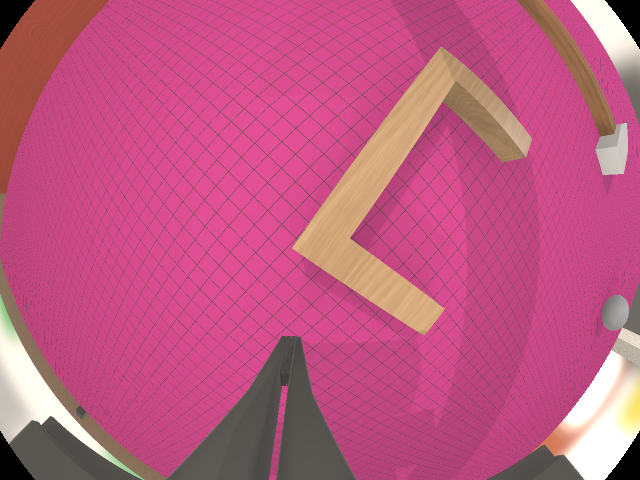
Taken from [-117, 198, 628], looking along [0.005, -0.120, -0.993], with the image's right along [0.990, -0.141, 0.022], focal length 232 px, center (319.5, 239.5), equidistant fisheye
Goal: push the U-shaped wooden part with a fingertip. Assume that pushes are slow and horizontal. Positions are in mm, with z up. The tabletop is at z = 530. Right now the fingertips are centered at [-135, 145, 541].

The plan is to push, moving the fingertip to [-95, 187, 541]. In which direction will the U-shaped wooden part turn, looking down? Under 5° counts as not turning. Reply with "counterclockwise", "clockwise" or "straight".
straight
